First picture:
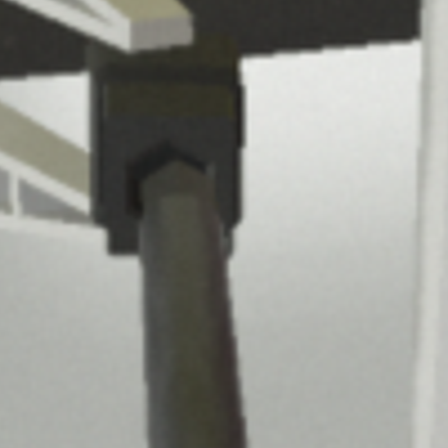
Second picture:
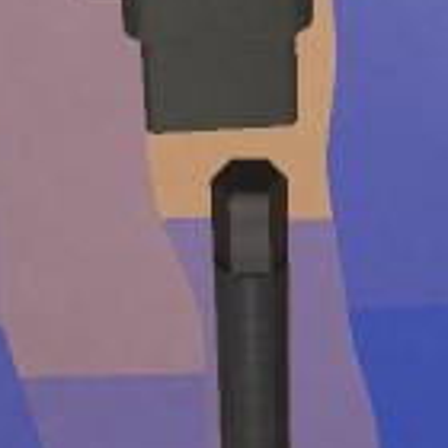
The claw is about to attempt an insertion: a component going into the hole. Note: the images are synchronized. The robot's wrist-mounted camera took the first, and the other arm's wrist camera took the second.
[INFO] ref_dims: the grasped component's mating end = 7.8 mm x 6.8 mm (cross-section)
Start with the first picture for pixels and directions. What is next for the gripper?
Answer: Twist the component 4° clockwise, as seen from its tail end. Move the component 1 mm to the left and 3 mm further from the camera. Then slide it straight in.
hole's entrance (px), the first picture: [169, 188]
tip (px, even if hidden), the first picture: [179, 198]
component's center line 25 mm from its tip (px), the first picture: [186, 296]
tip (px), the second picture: [248, 175]
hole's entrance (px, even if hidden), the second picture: [218, 90]
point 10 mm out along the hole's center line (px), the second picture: [221, 173]
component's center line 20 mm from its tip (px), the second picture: [252, 325]
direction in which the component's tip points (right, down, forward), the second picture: [0.00, -0.82, -0.58]
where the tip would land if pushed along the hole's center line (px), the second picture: [246, 85]
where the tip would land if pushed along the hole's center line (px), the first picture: [176, 160]
